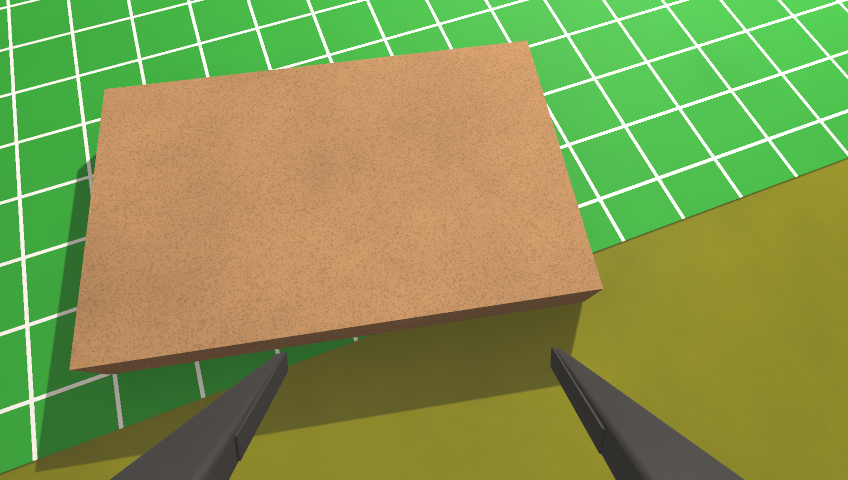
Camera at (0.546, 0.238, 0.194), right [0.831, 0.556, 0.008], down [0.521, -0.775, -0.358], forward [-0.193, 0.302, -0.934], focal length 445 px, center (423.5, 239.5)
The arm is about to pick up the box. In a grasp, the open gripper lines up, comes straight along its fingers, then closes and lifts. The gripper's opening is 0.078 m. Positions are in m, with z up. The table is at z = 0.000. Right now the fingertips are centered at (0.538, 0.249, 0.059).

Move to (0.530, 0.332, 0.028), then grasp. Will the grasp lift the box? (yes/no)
no

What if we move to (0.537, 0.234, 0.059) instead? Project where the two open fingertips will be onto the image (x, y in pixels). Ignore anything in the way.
(248, 405) and (520, 400)

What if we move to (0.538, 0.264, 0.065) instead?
(314, 315) and (579, 311)

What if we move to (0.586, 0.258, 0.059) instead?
(438, 431) and (713, 426)

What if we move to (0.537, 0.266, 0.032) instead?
(334, 328) and (548, 325)

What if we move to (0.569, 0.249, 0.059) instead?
(371, 423) and (646, 418)

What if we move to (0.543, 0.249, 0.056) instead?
(302, 371) and (562, 366)
